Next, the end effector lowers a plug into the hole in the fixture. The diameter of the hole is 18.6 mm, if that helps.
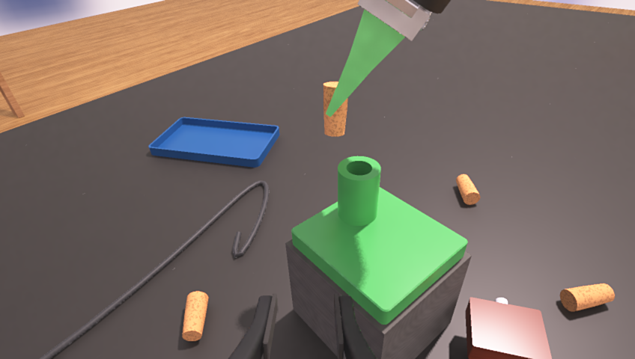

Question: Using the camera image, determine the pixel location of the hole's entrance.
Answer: (359, 167)

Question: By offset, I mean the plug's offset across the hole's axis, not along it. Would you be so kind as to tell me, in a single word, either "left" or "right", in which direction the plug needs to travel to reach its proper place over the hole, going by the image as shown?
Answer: right

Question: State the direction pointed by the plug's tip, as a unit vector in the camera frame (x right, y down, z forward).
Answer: [-0.01, 0.89, 0.45]

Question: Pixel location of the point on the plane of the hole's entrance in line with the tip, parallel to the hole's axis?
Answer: (334, 140)

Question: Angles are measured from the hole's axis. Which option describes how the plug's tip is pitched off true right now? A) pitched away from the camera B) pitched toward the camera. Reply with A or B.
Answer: B

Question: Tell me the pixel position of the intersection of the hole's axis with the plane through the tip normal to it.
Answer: (359, 160)

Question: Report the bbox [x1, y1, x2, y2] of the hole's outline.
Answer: [346, 160, 372, 175]

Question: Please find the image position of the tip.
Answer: (334, 133)

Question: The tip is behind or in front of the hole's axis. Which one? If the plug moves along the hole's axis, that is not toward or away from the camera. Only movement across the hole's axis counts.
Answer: behind

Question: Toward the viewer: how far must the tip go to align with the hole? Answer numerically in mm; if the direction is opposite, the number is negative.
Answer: 38.5

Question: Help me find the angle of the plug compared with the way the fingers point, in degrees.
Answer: 35°

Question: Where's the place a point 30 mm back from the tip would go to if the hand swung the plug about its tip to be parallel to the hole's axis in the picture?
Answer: (334, 98)

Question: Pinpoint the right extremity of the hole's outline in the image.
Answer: (372, 167)
